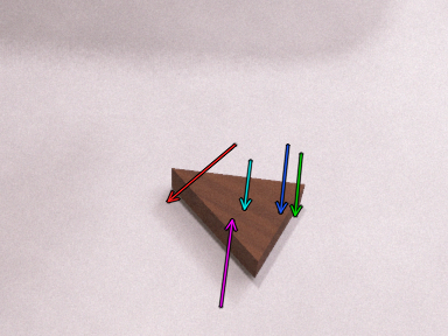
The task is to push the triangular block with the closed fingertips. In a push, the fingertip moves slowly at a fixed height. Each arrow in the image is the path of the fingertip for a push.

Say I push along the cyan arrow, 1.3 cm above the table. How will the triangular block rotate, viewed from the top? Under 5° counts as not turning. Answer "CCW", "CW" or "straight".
straight
